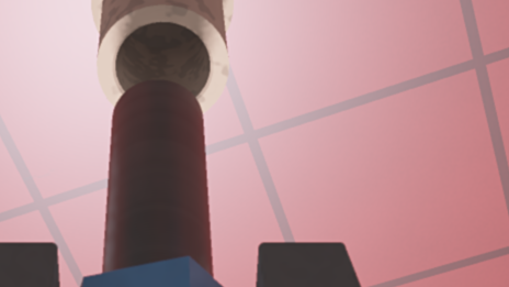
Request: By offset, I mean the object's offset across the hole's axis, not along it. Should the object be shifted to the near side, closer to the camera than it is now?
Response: Yes
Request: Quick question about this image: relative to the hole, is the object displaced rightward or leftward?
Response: It's displaced leftward.
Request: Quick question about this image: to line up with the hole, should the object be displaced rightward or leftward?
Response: It should be displaced rightward.
